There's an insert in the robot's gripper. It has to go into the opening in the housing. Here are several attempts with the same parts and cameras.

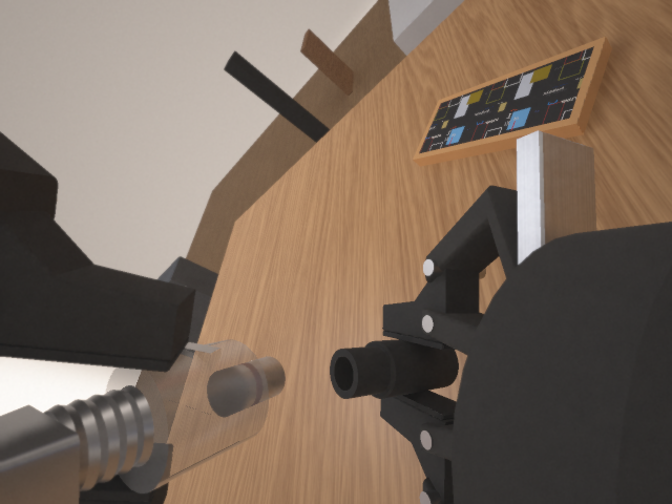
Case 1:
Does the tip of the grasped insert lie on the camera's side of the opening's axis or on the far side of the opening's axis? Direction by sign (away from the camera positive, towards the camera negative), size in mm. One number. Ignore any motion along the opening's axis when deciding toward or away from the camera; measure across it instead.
-8

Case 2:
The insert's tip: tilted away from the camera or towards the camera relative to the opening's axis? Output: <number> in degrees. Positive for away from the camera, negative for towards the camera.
19

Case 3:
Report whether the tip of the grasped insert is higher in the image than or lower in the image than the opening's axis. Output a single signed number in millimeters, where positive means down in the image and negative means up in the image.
-1
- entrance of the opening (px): (343,373)

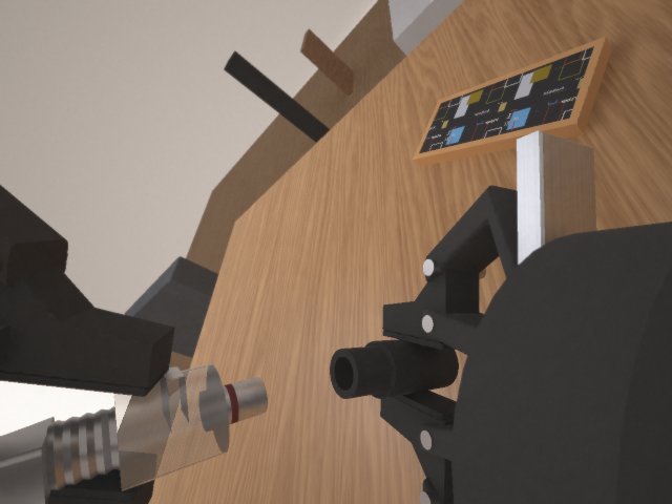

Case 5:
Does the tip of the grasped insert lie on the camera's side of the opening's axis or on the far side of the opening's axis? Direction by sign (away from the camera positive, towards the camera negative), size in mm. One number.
3

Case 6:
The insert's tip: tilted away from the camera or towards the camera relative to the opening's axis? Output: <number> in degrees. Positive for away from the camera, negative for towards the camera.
-5

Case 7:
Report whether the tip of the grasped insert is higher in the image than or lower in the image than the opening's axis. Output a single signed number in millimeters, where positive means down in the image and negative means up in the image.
3
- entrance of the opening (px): (343,373)

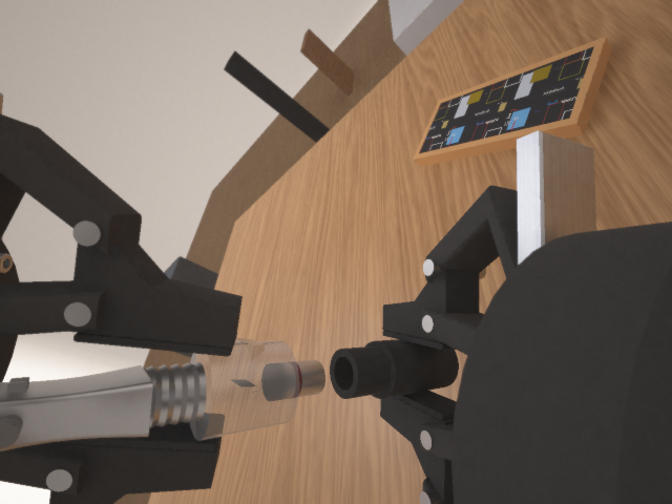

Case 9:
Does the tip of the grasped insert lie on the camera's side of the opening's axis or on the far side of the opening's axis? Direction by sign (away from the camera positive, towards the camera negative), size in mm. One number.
0

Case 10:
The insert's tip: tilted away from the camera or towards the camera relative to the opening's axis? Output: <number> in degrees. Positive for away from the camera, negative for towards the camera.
0

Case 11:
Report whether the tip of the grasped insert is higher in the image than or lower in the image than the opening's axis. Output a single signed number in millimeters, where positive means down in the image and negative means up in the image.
0
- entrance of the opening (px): (343,373)

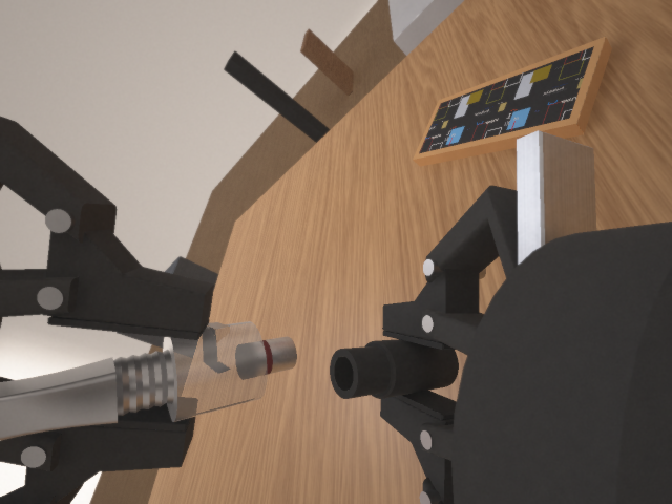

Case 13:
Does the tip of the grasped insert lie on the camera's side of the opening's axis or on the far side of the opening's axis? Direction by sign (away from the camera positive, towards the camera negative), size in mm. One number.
5

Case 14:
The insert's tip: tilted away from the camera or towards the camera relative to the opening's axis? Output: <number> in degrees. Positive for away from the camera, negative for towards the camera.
-3

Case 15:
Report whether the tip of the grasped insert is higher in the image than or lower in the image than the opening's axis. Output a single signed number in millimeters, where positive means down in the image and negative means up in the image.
-7
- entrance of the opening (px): (343,373)

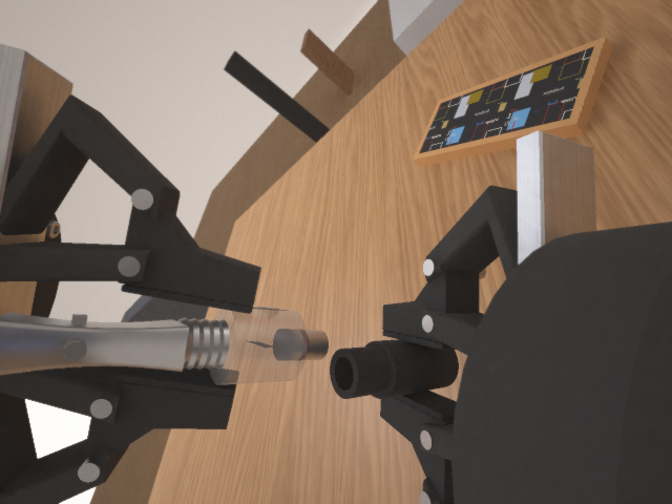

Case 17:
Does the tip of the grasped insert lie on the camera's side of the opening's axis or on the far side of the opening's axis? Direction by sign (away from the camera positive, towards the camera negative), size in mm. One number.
8

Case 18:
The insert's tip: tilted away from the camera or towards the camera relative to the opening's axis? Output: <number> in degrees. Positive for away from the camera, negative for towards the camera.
1

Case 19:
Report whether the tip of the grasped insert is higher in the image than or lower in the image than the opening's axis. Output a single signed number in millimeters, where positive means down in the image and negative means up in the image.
-8
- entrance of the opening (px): (343,373)
